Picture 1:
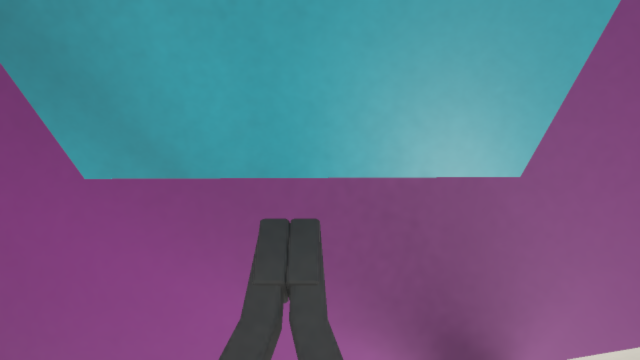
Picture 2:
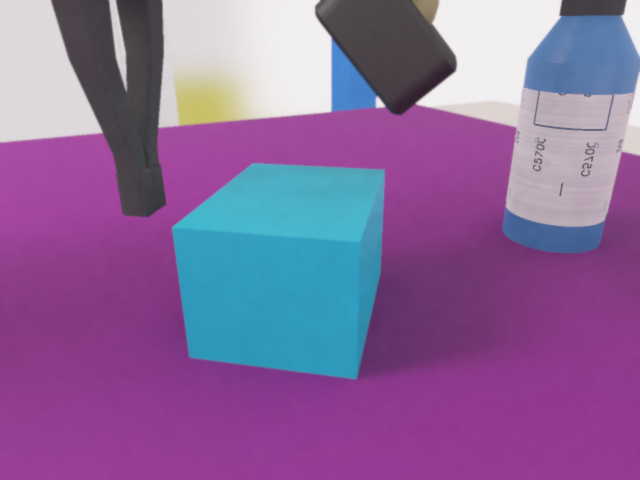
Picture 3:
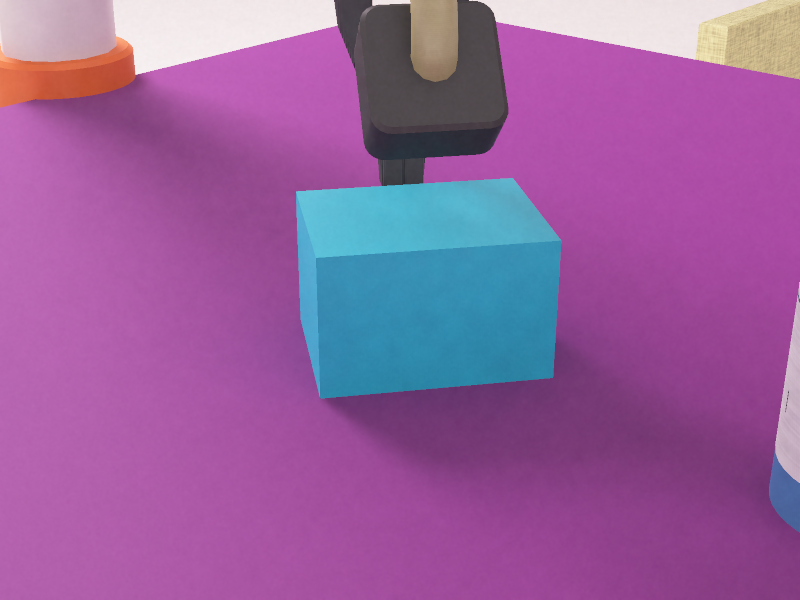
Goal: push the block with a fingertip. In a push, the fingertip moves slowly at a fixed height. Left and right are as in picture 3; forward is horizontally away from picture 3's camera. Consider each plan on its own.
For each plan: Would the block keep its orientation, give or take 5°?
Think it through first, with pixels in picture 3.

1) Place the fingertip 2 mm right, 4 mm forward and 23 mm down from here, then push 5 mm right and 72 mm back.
Center of mass: (421, 282)
Path: (405, 231) to (420, 307)
The line of the push goes through the center of mass.
That leaves almost no lever to turn it.
Answer: Yes.

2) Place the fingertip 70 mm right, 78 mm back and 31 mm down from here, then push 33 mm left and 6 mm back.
Center of mass: (421, 282)
Path: (598, 340) to (506, 347)
Looking along the push, its line passes 21 mm left of the center of mass.
Pushing on the left turns it clockwise.
Answer: No.

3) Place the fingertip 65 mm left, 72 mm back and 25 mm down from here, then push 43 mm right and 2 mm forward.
Center of mass: (421, 282)
Path: (219, 318) to (340, 315)
Looking along the push, its line passes 1 mm right of the center of mass.
That leaves almost no lever to turn it.
Answer: Yes.

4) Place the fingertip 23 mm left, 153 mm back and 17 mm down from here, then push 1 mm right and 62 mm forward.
Center of mass: (421, 282)
Path: (323, 413) to (336, 320)
Looking along the push, its line passes 29 mm left of the center of mass.
Pushing on the left turns it clockwise.
Answer: No.

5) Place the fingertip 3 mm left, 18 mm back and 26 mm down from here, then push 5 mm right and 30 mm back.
Center of mass: (421, 282)
Path: (393, 261) to (408, 293)
Looking along the push, its line passes 1 mm right of the center of mass.
That leaves almost no lever to turn it.
Answer: Yes.

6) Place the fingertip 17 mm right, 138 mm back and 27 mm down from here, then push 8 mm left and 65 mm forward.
Center of mass: (421, 282)
Path: (455, 417) to (425, 324)
Looking along the push, its line passes 1 mm right of the center of mass.
That leaves almost no lever to turn it.
Answer: Yes.
